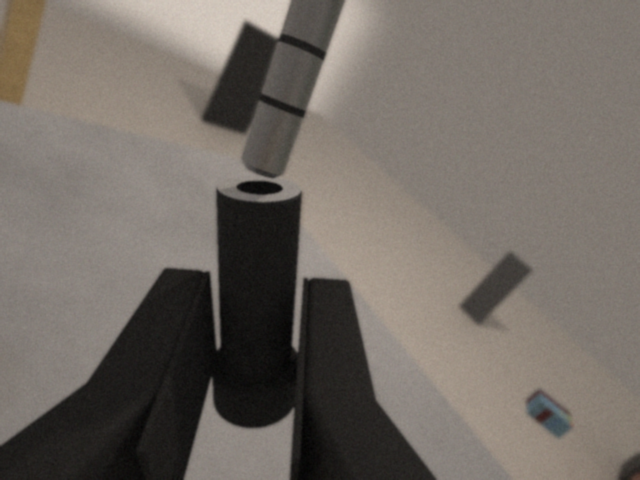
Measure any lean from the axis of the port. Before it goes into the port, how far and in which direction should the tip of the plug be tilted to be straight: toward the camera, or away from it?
5° away from the camera
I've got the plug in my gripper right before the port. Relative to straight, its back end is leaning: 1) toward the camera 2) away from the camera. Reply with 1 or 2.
2
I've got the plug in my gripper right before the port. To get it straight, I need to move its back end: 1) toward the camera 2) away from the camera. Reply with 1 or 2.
1
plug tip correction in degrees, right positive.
17
